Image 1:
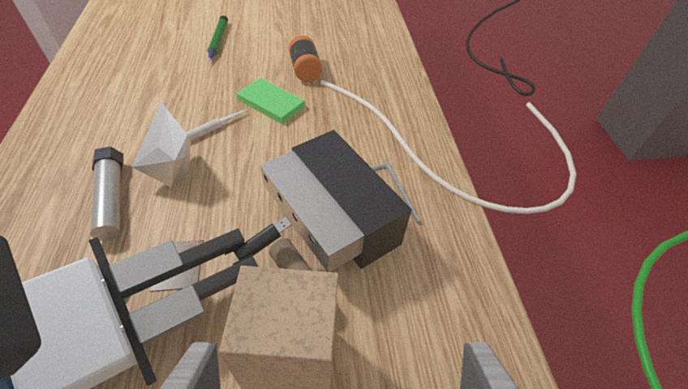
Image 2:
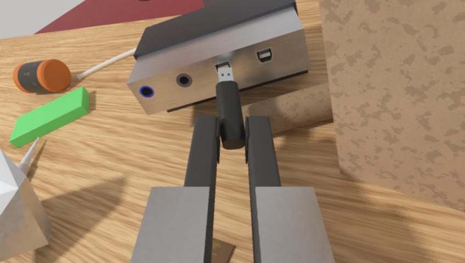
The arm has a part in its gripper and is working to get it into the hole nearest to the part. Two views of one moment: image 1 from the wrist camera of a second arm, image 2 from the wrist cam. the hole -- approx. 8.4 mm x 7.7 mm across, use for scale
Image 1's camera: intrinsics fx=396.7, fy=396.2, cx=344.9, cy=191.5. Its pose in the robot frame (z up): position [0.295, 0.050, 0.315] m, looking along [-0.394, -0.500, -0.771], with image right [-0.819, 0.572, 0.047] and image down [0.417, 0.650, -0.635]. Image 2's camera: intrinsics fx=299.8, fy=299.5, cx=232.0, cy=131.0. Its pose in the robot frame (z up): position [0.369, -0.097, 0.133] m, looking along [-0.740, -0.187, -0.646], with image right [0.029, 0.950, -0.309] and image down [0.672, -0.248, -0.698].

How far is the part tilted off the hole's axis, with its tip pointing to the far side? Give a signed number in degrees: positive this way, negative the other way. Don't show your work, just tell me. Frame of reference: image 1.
-13
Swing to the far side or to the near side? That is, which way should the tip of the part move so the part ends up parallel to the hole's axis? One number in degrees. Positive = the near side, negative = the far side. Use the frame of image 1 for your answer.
-13
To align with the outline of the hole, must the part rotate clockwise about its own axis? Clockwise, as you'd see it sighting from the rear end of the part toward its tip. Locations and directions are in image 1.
no
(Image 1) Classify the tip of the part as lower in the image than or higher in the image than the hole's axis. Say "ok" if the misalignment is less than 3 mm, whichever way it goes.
ok
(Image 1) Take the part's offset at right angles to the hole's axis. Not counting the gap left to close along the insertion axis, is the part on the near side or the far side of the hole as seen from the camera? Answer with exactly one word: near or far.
near
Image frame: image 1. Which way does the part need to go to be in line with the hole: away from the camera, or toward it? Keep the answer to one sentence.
It needs to go away from the camera.
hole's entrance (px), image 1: x=295, y=217
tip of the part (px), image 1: x=289, y=221
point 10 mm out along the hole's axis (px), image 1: x=284, y=222
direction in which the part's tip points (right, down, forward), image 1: [0.80, -0.57, 0.18]
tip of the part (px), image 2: x=224, y=72
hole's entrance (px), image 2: x=223, y=68
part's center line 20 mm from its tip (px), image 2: x=228, y=98
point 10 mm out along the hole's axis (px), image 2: x=223, y=77
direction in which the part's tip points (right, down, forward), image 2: [-0.11, -0.83, 0.54]
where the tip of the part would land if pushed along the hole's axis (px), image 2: x=224, y=66
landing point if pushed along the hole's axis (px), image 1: x=295, y=217
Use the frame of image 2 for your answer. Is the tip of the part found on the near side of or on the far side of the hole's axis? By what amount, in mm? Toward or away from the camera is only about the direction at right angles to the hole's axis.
1.4 mm to the near side
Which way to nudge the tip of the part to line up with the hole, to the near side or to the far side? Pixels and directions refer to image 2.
far side
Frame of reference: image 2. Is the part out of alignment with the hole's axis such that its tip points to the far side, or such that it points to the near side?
near side
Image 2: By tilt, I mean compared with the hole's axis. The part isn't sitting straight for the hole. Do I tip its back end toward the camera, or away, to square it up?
Toward
